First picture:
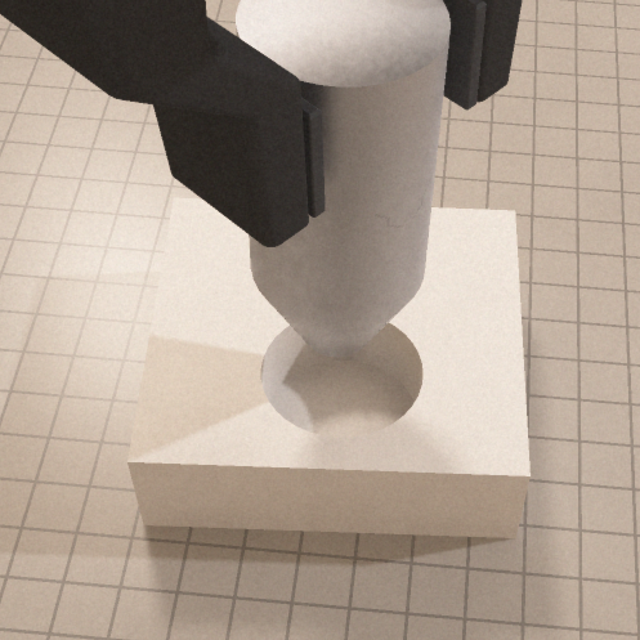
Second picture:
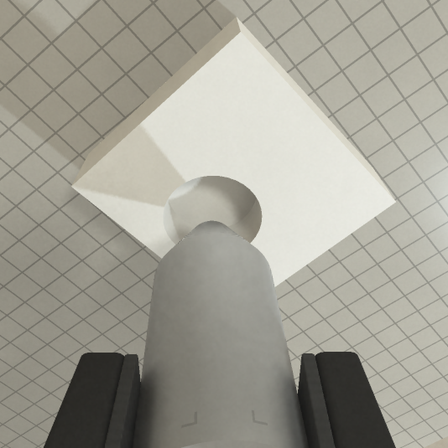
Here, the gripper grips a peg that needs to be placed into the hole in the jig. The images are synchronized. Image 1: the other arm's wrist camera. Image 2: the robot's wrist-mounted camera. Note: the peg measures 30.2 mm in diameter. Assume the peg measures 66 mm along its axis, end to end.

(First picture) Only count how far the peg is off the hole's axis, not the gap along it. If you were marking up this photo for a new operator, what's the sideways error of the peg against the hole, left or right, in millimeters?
Left, 1.0 mm

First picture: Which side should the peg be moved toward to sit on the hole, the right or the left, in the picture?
right
